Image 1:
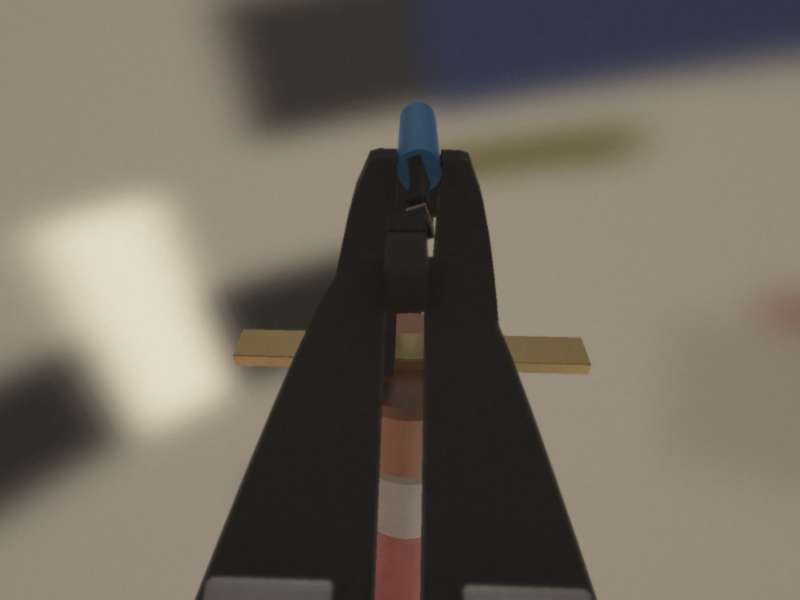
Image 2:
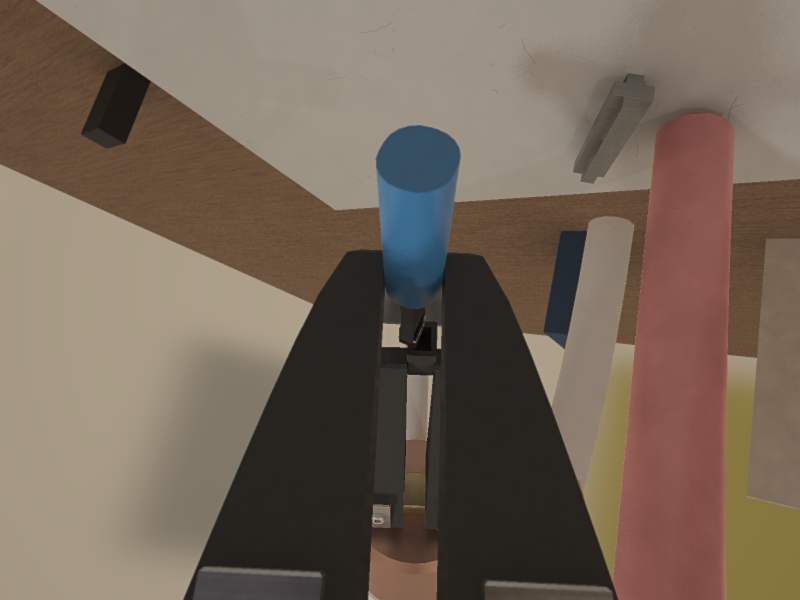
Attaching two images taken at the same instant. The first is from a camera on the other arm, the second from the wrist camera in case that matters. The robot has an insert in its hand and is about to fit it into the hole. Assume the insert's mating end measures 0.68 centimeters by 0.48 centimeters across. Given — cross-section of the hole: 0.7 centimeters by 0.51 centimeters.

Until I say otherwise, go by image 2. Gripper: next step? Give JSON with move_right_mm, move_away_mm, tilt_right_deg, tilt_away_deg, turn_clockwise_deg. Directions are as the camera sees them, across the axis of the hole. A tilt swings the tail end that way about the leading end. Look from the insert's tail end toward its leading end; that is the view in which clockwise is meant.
{"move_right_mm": 3.0, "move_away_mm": 0.0, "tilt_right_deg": 0, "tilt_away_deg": -4, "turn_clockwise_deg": -21}

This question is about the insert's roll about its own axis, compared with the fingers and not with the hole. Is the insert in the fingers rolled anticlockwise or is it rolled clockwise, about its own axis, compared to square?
Clockwise
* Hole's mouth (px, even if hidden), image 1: [407, 234]
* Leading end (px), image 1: [420, 229]
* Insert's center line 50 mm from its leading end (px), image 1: [418, 145]
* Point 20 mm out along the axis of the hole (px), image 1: [408, 198]
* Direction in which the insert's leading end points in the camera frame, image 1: [-0.02, 0.64, -0.77]
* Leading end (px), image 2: [411, 335]
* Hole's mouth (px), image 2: [422, 338]
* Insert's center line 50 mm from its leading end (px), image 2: [415, 235]
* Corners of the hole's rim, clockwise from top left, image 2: [414, 326], [431, 327], [431, 350], [413, 350]
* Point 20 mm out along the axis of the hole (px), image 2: [424, 313]
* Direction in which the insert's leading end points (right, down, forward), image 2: [0.01, 0.44, 0.90]
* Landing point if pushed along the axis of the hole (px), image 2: [411, 337]
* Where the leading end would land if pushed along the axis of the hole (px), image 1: [420, 234]

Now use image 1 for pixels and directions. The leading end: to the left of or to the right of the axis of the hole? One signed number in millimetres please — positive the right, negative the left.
3.0

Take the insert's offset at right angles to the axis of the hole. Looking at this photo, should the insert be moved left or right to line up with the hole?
It should be moved left.
